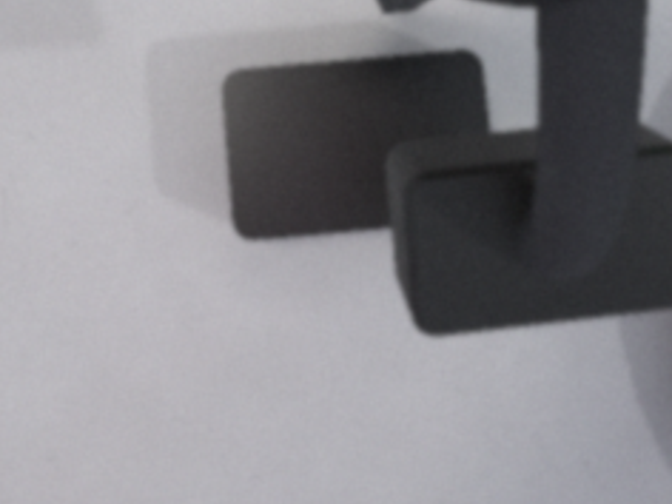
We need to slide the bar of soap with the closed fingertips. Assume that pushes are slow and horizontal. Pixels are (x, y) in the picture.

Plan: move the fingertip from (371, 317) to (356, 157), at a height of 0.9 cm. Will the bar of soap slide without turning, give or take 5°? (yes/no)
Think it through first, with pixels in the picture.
In the picture, it goes mostly up.
The center of mass is at (357, 144).
The push's line passes through the center of mass.
Pushing up, through the center of mass, slides it with almost no turn.
Answer: yes
